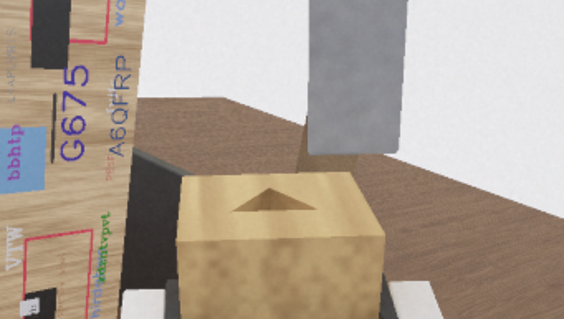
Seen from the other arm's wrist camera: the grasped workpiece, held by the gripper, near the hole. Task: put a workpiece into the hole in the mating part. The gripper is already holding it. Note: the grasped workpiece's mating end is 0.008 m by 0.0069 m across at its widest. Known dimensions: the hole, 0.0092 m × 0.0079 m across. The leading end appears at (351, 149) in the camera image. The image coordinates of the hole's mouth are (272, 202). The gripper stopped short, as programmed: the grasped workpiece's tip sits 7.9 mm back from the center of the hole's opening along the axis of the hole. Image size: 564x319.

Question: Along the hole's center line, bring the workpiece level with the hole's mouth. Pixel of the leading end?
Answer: (346, 232)

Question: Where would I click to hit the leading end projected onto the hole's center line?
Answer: (273, 126)

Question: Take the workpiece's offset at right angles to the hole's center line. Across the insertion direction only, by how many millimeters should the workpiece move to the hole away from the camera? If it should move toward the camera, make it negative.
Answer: +9 mm

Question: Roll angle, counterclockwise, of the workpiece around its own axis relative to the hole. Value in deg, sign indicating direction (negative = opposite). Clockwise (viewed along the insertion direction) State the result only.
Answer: -6

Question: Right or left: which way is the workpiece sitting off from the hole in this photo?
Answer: right

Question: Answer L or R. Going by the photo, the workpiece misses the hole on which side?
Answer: R

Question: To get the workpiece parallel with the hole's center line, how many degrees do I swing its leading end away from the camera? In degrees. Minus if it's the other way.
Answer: 3
